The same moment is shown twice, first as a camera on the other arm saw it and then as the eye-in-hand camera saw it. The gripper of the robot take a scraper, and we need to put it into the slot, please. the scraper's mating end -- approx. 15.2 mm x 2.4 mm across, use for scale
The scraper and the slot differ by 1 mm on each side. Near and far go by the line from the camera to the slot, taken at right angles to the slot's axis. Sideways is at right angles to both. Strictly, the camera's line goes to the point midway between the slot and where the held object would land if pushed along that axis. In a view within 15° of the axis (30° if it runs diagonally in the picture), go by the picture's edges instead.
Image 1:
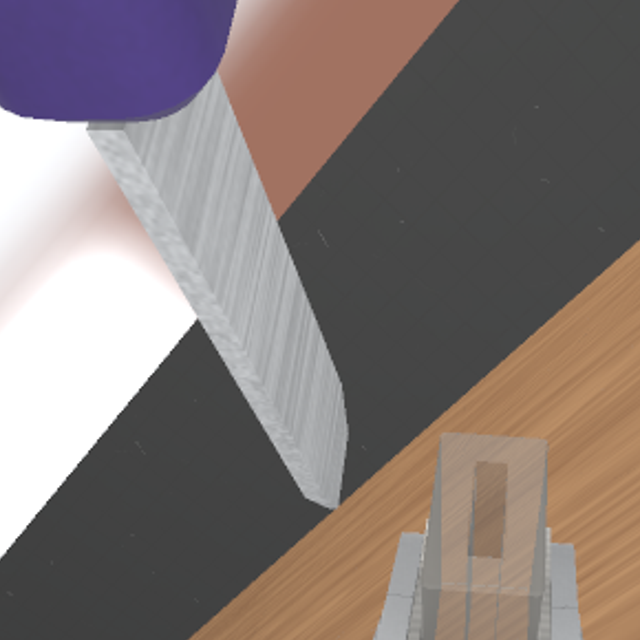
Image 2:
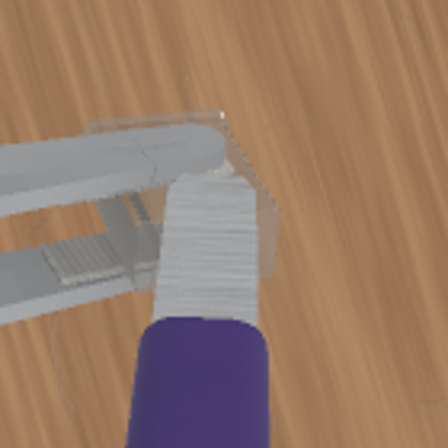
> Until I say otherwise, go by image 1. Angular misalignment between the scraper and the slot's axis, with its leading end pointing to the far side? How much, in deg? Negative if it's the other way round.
17.6

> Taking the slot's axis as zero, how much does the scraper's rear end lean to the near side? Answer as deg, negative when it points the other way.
17.6

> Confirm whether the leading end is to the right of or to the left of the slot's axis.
left

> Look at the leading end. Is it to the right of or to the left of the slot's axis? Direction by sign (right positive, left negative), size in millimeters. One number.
-19

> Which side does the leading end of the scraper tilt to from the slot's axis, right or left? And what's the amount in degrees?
7.0 deg right

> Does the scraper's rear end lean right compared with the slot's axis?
no
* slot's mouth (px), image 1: (488, 505)
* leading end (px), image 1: (338, 469)
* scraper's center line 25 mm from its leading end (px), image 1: (284, 358)
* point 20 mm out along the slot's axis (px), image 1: (495, 390)
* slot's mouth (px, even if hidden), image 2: (207, 251)
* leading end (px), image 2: (212, 177)
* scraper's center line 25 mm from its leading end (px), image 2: (209, 241)
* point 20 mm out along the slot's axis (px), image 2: (239, 309)
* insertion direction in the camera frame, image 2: [-0.29, -0.68, 0.67]
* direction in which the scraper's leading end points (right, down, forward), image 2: [0.02, -0.64, 0.77]
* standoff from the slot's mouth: 7 mm
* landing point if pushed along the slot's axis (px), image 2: (201, 159)
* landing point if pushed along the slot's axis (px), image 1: (343, 507)
